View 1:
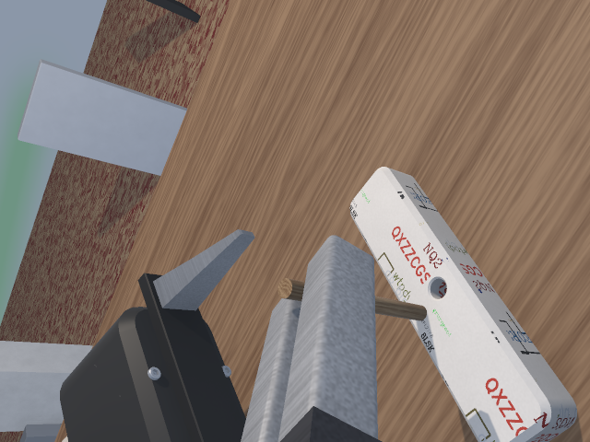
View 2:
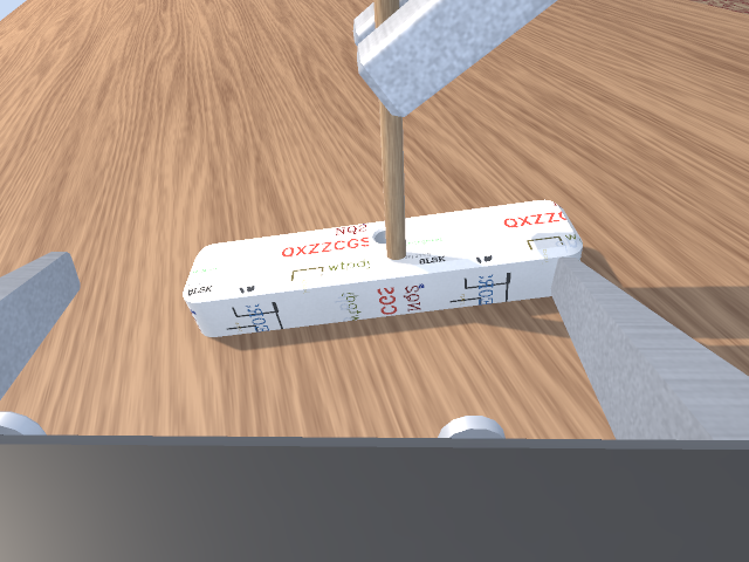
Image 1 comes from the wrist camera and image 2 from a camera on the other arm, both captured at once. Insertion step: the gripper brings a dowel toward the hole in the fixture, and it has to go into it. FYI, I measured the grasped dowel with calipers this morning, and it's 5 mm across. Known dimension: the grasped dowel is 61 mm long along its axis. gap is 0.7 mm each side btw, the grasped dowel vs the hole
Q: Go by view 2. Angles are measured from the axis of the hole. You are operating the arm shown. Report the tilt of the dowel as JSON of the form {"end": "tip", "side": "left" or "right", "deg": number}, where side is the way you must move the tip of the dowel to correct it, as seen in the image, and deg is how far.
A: {"end": "tip", "side": "right", "deg": 5}
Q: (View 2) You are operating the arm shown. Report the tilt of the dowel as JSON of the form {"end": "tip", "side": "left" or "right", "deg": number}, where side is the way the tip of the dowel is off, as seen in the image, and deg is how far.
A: {"end": "tip", "side": "left", "deg": 5}
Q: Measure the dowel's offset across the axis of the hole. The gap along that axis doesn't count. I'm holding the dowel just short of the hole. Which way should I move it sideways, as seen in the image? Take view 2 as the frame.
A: Left.
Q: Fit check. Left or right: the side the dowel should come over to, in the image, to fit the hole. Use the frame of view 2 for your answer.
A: Left
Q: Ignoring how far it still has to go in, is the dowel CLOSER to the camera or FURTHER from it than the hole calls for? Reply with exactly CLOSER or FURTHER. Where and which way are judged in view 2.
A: CLOSER
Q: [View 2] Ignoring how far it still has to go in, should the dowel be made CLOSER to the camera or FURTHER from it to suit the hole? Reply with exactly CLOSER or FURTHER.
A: FURTHER
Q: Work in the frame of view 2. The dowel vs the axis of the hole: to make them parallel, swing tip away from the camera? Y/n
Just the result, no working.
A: Yes
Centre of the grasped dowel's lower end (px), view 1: (420, 313)
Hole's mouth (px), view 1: (437, 288)
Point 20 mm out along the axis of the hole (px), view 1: (393, 280)
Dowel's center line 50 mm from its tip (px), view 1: (315, 293)
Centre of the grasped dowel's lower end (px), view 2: (396, 254)
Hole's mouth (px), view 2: (386, 235)
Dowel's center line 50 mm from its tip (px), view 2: (388, 46)
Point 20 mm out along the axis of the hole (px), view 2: (376, 171)
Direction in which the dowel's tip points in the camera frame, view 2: [0.06, 0.83, 0.55]
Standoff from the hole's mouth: 0.5 mm
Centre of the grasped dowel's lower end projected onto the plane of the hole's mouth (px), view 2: (396, 256)
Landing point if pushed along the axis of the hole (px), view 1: (421, 313)
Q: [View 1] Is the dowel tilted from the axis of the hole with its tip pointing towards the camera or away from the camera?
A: Away
